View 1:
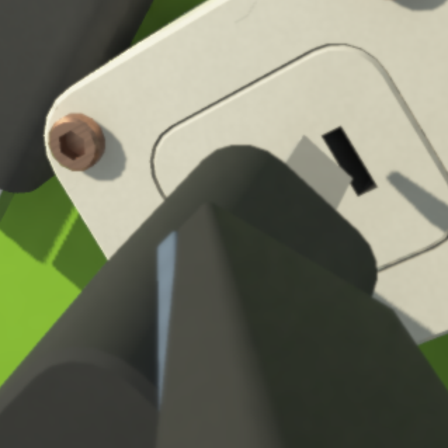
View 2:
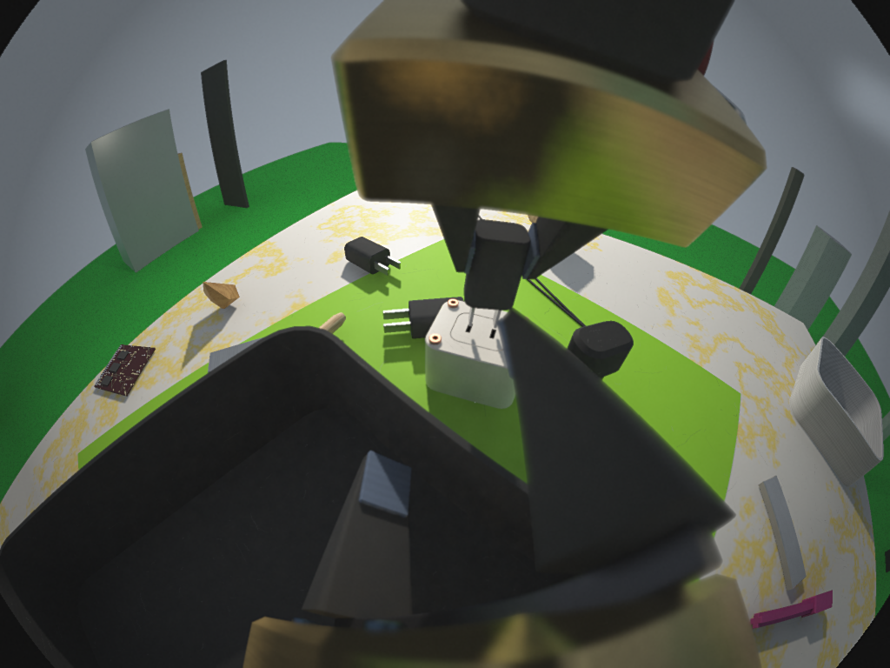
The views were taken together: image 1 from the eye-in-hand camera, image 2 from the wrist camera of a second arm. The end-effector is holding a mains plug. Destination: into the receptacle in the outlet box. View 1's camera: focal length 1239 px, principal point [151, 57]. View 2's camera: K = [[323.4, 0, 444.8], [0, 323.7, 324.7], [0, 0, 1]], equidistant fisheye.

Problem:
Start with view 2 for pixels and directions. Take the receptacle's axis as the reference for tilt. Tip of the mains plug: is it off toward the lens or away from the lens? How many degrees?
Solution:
Away from the lens, 3°
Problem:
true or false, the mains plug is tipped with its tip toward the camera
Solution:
false
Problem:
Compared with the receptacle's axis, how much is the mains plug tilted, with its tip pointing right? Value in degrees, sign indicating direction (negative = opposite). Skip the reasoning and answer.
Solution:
-3
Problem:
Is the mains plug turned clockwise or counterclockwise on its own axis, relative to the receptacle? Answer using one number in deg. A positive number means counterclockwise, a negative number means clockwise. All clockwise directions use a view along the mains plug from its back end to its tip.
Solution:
17
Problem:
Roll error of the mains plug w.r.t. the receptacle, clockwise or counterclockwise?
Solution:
counterclockwise
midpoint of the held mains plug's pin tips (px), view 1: [282, 201]
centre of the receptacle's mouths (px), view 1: [297, 186]
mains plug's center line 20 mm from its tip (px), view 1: [226, 291]
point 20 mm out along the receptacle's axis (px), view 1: [233, 267]
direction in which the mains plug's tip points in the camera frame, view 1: [0.33, -0.28, 0.90]
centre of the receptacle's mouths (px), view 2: [481, 330]
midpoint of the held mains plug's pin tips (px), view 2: [482, 323]
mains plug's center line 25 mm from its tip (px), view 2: [490, 284]
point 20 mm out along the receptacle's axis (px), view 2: [485, 300]
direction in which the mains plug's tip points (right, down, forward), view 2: [-0.08, 0.70, 0.71]
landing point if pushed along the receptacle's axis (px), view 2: [481, 330]
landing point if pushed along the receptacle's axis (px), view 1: [296, 183]
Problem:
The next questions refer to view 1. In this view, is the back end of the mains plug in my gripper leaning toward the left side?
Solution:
No
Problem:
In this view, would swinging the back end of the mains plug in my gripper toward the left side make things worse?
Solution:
No
